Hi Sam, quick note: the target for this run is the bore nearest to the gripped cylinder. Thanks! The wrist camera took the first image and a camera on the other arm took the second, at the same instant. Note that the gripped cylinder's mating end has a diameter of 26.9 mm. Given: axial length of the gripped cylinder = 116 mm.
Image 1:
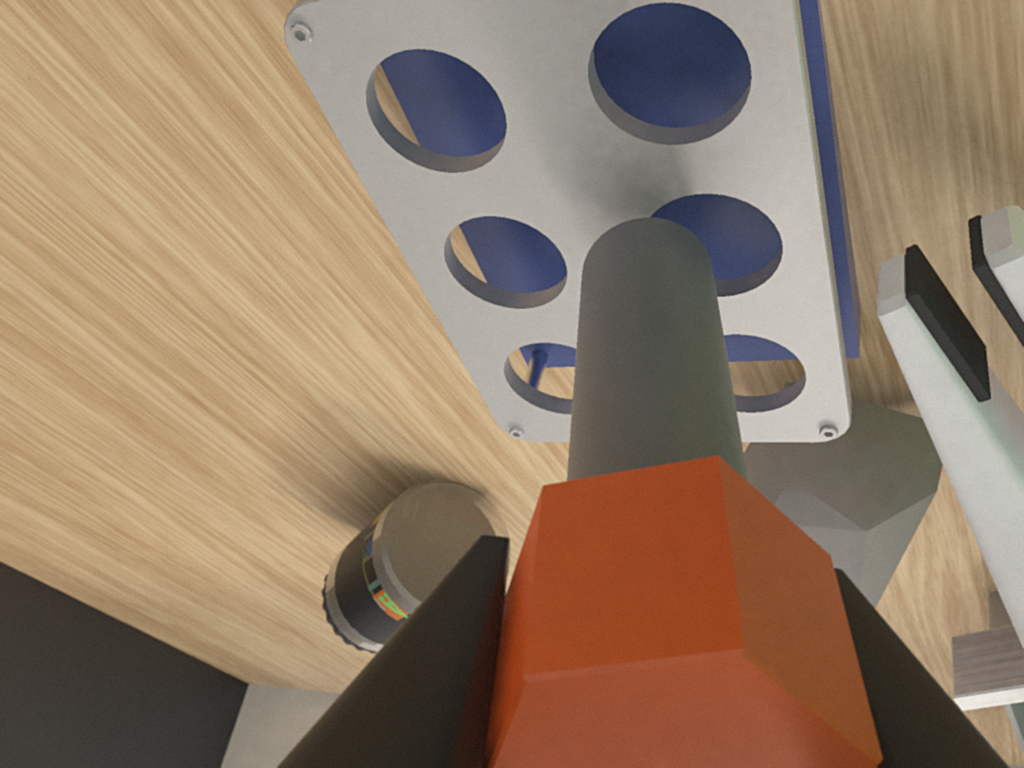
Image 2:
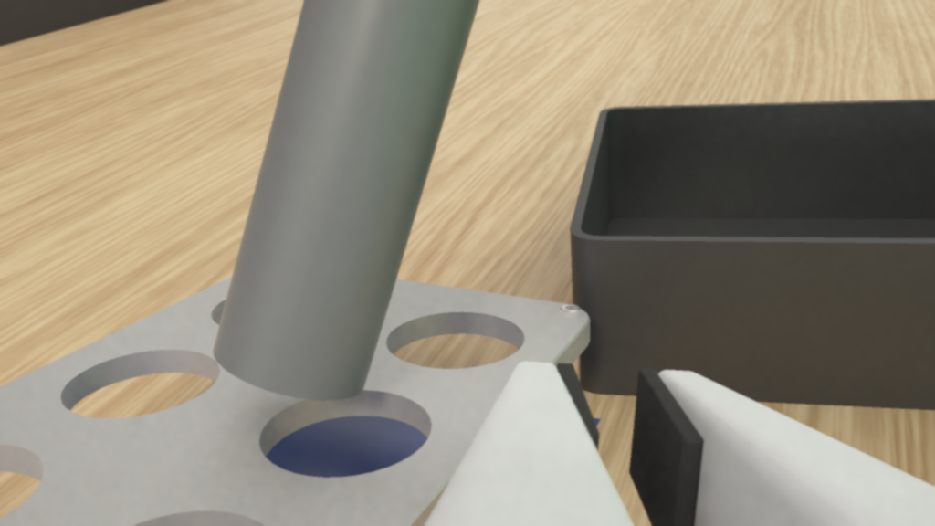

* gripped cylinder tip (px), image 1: (646, 277)
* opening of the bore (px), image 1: (710, 248)
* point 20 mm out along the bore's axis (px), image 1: (698, 318)
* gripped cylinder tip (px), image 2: (290, 365)
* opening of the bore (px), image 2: (346, 429)
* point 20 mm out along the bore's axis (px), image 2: (337, 321)
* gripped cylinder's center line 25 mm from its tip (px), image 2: (328, 231)
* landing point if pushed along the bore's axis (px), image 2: (295, 412)
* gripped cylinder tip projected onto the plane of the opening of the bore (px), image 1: (653, 247)

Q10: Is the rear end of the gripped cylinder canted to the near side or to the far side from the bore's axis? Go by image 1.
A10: near side

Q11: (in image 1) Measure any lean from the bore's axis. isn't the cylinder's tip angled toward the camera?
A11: no

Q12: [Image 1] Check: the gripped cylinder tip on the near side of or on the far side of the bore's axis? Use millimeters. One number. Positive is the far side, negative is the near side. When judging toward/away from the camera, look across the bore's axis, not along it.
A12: 2.6

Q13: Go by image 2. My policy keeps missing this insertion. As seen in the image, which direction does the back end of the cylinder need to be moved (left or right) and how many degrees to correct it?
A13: Left, 20 degrees

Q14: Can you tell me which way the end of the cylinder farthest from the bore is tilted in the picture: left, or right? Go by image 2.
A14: Right
